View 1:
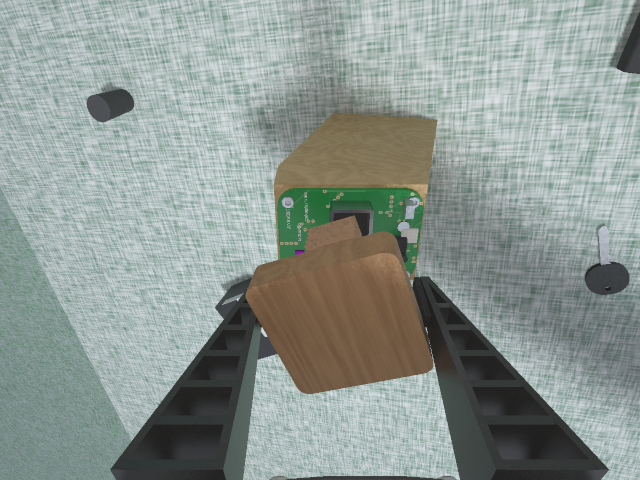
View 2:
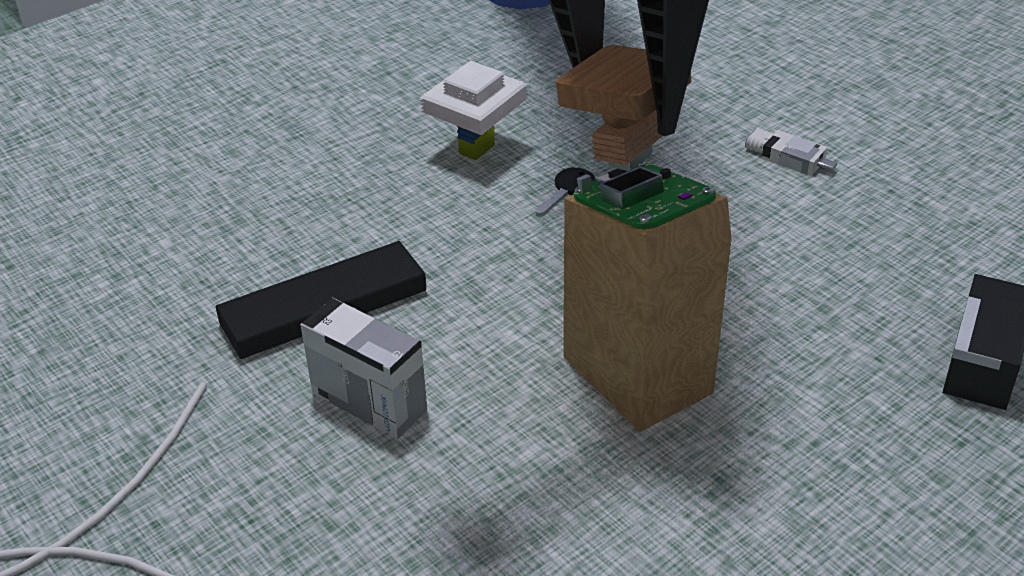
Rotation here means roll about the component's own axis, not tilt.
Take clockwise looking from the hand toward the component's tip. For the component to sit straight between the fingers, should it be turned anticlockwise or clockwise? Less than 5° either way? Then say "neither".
Clockwise
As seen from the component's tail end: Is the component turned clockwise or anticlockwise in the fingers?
Anticlockwise
